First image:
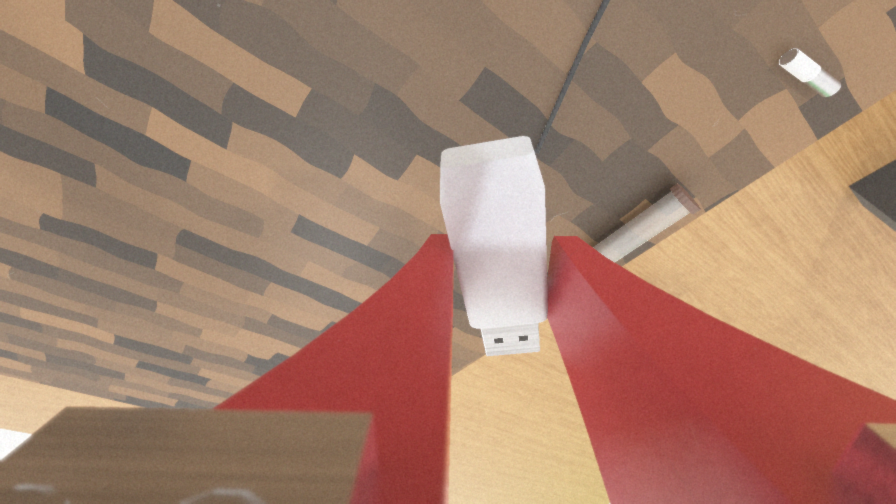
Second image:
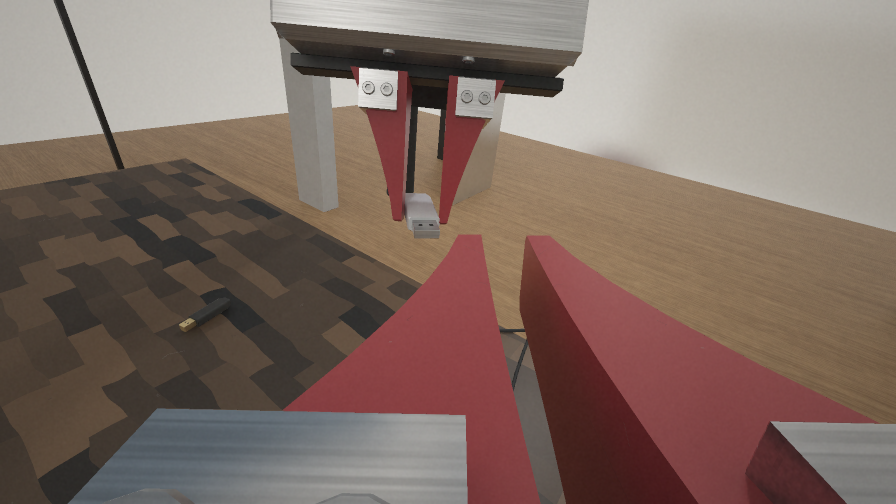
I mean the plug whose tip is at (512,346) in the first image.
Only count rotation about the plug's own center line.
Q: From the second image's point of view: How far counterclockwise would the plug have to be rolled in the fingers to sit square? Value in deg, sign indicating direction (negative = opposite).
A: 0
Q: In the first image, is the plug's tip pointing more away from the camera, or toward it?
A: Away
